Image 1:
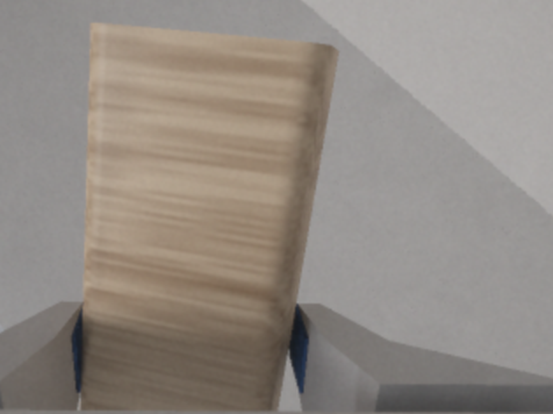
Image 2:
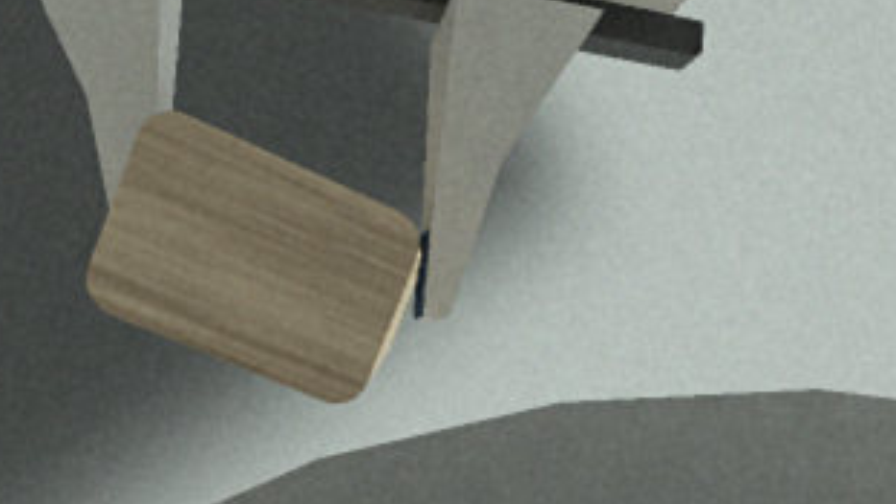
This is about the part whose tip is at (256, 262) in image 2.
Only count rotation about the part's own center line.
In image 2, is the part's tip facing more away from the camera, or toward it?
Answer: Toward
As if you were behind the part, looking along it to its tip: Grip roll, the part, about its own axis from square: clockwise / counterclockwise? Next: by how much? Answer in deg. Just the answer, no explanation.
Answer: Counterclockwise, 17 degrees
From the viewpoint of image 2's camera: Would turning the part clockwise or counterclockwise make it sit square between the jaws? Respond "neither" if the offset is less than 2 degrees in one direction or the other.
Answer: Counterclockwise
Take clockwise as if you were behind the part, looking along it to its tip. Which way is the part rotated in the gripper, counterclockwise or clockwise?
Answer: Counterclockwise
